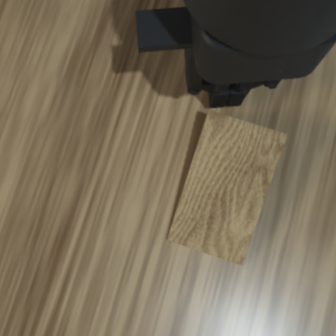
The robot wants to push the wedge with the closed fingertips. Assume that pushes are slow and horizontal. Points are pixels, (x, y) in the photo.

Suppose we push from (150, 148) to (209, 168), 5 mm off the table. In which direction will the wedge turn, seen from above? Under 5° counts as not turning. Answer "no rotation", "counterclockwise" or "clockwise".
no rotation
